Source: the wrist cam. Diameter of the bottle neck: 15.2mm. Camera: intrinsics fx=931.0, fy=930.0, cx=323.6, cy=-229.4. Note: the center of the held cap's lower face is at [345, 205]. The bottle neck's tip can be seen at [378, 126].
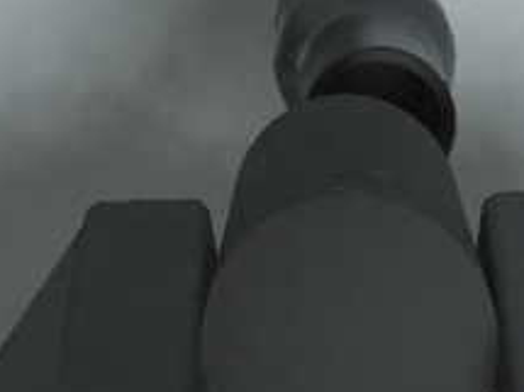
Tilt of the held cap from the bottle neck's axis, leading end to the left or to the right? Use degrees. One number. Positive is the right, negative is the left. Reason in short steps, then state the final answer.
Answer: Leading end at [345, 205]
10 mm back along its center line: [347, 269]
If it were straight, that would be at [351, 274]
The difference has a component of 3.8 px to the left
At about 14.17 px/mm, that's 3.8 / 14.17 = 0.3 mm
Its tail end leans asin(0.3 / 10) = 2° that way, so its leading end points to the right
So: +2
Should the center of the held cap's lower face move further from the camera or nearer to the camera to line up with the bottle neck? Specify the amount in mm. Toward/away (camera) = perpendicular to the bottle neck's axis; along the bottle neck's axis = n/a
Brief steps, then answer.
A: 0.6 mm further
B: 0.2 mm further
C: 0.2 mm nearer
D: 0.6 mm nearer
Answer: Leading end at [345, 205], bottle neck at [378, 126]
Gap along the axis ≈ 13.0 mm
Pushed straight on, it lands at [339, 138]
Its miss has a component of 6.7 px further from the camera
Scale that way ≈ 10.37 px/mm
Offset = 6.7 / 10.37 = 0.6 mm
So: D
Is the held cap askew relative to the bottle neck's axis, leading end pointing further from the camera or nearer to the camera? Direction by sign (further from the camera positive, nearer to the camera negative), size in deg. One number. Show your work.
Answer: If it were straight, the held cap would be seen about 26° from end-on
It's seen about 24° from end-on
Its tail end leans 26 - 24 = 2° nearer to the camera, so its leading end points further from the camera
So: +2
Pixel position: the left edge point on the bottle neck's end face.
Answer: [299, 137]
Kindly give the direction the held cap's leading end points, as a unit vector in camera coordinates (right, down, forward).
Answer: [0.01, 0.01, 1.00]
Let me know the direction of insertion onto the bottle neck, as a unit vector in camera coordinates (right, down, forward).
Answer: [-0.02, -0.02, 1.00]
